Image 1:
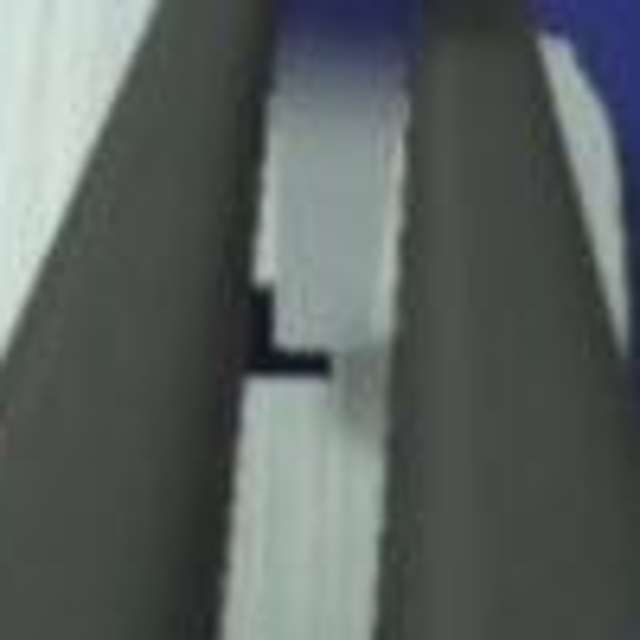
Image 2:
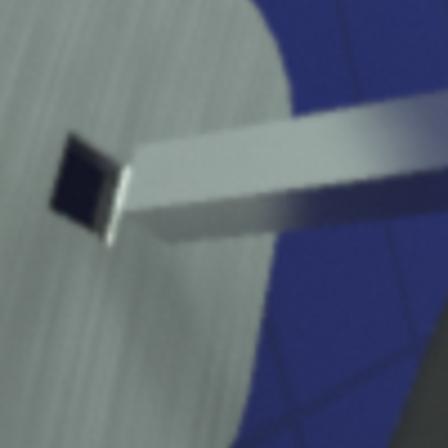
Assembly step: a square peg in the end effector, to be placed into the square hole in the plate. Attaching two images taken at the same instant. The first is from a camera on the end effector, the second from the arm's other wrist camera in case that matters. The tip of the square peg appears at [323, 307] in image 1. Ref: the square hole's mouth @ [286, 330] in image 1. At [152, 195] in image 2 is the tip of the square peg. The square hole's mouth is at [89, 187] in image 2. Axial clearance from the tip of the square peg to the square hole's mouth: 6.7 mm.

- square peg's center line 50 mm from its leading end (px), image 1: [345, 22]
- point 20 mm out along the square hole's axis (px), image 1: [287, 247]
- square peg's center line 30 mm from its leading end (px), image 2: [387, 161]
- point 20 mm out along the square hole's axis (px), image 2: [227, 167]
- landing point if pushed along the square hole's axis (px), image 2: [109, 201]
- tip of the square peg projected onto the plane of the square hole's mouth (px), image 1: [321, 333]
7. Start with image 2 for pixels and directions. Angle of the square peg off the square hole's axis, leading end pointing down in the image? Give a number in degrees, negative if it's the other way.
0
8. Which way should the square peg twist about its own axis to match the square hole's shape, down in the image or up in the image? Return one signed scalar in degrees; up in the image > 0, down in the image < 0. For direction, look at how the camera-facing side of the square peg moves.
-3
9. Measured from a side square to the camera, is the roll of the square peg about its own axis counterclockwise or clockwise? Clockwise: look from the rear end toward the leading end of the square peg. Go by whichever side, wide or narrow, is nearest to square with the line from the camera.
clockwise
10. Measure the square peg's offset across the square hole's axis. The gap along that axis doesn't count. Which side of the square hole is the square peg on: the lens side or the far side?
the far side
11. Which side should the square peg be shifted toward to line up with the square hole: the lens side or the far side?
the lens side
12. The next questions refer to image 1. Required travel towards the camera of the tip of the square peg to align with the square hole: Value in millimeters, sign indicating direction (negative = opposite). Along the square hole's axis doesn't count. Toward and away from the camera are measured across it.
-0.1
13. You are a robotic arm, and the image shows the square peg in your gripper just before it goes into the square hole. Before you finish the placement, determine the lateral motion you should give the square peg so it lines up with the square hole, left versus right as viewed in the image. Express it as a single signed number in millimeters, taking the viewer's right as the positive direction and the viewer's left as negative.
-3.1 mm
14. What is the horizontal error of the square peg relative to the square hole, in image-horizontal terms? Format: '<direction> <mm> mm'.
right 3.1 mm
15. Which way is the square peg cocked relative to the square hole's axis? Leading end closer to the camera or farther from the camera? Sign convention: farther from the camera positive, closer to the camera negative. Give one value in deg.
0
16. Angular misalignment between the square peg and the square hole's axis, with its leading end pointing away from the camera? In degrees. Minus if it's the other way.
0
